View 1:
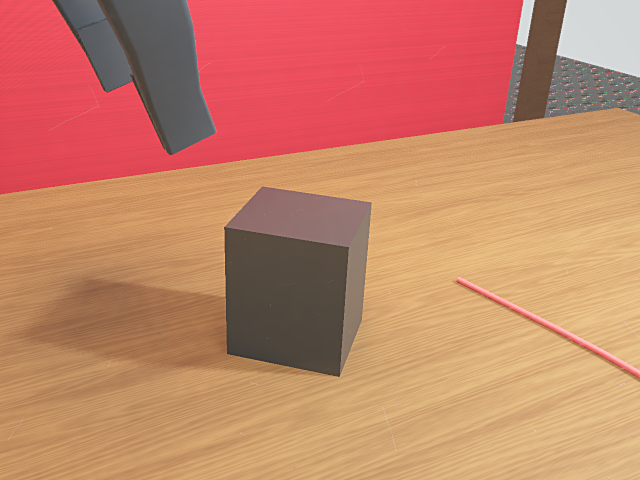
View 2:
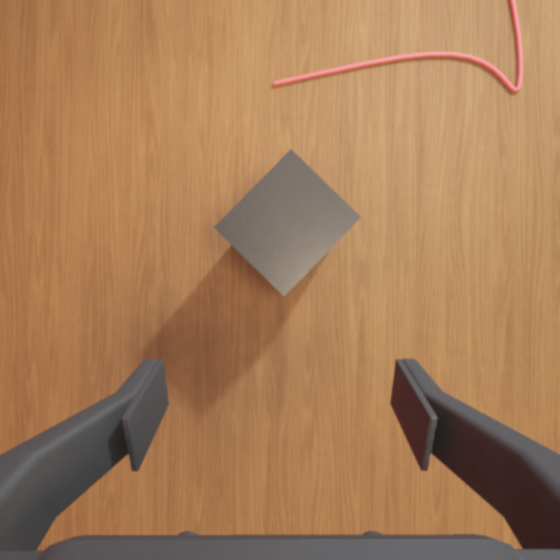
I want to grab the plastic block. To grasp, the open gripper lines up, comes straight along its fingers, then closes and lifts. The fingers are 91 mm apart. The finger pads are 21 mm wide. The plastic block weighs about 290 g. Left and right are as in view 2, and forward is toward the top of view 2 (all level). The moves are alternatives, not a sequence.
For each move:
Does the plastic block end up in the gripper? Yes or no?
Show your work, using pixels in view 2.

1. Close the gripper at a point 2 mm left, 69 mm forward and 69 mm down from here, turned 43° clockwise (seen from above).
Open fingertips: (221, 185) and (331, 287)
Their height above the table: 78 mm
Way in: clear.
The fingers overlap it by 7 mm from their tips.
Width at the pads: 59 mm
Once gripped, the pads press on it head-on.
Weight: about 290 g
Center of mass: (286, 232)
The pads can hold that.
Answer: Yes

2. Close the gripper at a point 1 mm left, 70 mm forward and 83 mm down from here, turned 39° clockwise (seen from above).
Open fingertips: (223, 193) and (331, 281)
Their height above the table: 64 mm
Way in: clear.
The fingers overlap it by 22 mm from their tips.
Width at the pads: 61 mm
Once gripped, the pads press on it about 5° from head-on.
Weight: about 290 g
Center of mass: (286, 232)
The pads can hold that.
Answer: Yes
